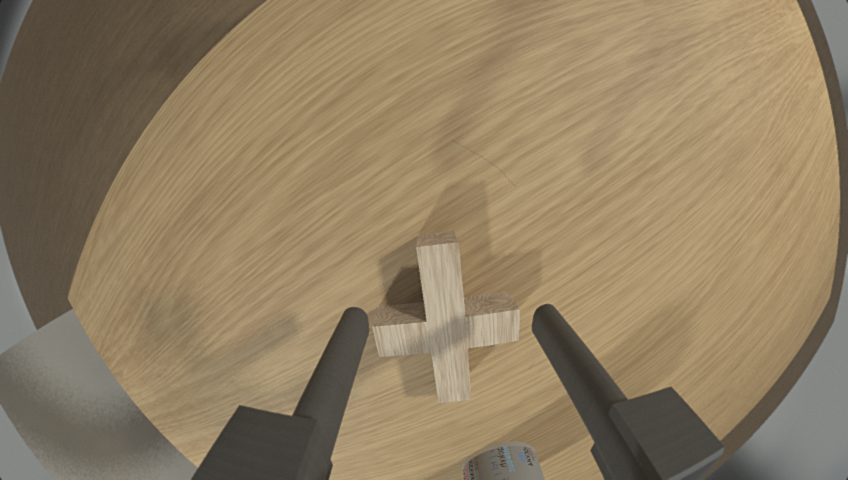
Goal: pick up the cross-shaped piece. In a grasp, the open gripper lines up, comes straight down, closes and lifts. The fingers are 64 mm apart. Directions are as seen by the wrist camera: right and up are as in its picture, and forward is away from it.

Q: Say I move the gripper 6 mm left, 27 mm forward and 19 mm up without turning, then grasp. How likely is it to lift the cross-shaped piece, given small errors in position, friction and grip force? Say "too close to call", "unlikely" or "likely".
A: too close to call

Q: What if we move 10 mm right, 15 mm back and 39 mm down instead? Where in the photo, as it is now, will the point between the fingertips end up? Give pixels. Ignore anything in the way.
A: (480, 426)

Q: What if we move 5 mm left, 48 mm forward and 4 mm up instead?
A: (434, 292)

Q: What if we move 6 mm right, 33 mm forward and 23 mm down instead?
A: (456, 348)

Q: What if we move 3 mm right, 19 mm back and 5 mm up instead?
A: (466, 324)

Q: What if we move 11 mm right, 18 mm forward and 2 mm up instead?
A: (472, 307)

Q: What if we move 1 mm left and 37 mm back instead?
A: (462, 359)

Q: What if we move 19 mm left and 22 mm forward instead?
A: (405, 310)
